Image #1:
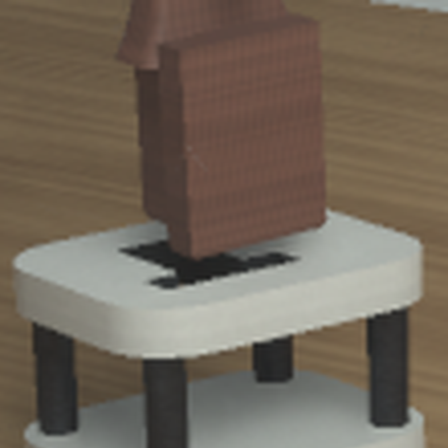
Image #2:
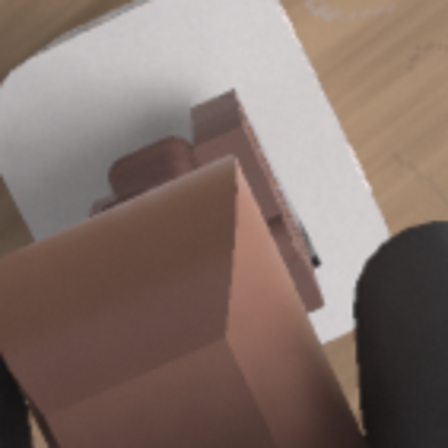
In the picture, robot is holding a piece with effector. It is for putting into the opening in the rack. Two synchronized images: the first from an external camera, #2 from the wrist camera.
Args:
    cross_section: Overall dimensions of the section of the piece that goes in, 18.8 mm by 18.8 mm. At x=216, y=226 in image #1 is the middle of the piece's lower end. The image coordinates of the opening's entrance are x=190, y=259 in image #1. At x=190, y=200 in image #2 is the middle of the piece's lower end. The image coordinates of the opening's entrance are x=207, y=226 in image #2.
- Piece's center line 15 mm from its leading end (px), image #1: x=210, y=101
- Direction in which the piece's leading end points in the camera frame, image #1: [0.06, 0.88, 0.47]
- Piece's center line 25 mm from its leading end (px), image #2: x=191, y=260
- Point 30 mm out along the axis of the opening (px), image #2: x=199, y=299
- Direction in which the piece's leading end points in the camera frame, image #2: [-0.05, -0.12, 0.99]
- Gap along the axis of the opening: 3.1 mm
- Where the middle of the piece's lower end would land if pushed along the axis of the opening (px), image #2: x=191, y=195
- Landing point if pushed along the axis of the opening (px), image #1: x=217, y=252
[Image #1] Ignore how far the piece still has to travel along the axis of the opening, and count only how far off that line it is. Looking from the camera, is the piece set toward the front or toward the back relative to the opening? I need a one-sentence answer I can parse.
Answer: It is set toward the back.
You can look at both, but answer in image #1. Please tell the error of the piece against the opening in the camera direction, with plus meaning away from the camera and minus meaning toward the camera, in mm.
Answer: +2.2 mm
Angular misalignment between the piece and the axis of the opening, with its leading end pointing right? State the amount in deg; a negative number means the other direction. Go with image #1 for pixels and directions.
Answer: 1
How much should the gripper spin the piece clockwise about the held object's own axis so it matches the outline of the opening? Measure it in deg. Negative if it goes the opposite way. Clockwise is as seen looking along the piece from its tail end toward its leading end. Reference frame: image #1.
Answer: -2
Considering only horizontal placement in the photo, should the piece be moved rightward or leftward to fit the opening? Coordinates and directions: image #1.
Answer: It should be moved leftward.
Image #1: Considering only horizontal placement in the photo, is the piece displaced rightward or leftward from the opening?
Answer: It's displaced rightward.
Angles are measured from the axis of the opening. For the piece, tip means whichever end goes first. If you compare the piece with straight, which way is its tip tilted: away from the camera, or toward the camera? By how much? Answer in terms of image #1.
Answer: Away from the camera, 2 degrees
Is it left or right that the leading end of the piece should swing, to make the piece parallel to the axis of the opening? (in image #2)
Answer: Right
